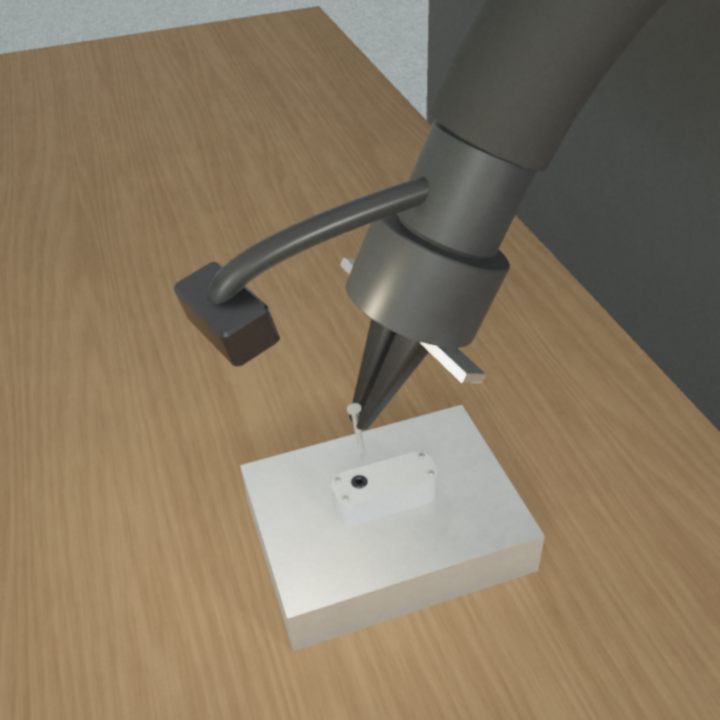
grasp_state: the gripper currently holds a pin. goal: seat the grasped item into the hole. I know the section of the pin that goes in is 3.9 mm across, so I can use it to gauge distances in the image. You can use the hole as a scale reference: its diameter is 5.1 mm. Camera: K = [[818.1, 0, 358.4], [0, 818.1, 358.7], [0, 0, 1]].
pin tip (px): [363, 460]
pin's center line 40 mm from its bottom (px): [355, 417]
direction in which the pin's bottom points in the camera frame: [0.12, 0.73, 0.67]
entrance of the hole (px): [359, 480]
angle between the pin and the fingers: 33 degrees
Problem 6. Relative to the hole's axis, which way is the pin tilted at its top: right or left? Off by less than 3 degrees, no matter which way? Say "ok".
left
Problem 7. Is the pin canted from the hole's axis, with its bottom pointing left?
no
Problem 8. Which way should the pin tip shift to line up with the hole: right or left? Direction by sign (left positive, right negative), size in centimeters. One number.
0.34
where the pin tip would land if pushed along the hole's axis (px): [364, 478]
